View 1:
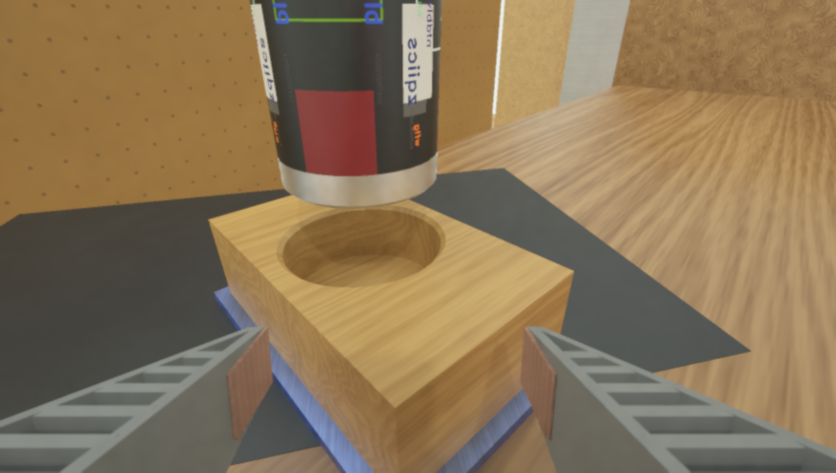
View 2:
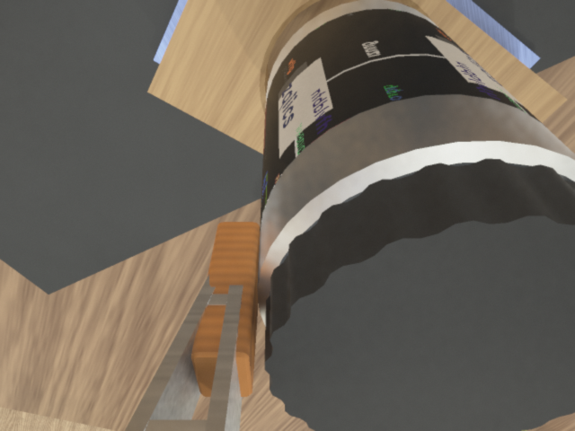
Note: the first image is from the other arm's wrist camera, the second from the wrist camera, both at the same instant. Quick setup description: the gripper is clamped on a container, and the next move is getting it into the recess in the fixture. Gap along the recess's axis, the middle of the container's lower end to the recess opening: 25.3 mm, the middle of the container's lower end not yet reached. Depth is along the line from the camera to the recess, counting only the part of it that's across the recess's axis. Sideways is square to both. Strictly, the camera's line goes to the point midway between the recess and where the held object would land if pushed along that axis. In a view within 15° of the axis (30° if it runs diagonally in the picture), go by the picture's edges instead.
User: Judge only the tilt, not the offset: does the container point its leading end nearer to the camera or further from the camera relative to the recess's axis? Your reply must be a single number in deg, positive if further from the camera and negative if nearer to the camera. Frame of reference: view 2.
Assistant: -1
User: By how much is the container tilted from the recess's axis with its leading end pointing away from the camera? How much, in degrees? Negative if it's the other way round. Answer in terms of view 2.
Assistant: -1
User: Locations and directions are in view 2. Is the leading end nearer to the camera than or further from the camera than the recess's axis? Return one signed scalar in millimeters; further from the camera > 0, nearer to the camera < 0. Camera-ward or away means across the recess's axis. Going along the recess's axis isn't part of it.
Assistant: -5.8
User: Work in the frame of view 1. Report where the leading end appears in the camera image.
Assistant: (361, 178)
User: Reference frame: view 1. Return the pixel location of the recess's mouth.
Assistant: (362, 238)
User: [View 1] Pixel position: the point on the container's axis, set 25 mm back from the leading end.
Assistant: (357, 117)
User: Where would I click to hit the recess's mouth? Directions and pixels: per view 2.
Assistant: (351, 89)
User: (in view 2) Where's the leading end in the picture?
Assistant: (359, 100)
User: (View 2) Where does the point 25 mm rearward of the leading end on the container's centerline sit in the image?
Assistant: (373, 136)
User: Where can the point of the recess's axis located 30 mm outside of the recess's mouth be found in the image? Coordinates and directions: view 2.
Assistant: (362, 123)
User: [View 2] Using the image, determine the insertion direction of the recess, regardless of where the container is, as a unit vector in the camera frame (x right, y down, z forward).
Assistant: [0.00, -0.62, 0.78]
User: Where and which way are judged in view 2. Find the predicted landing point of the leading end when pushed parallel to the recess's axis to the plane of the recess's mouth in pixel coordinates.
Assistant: (350, 74)
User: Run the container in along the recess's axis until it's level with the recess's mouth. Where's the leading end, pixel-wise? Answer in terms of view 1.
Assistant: (365, 231)
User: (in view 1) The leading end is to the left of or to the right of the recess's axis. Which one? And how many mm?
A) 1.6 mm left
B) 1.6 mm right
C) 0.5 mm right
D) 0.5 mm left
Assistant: B
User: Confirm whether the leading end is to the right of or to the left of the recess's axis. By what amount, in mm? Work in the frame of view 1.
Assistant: 1.6 mm right
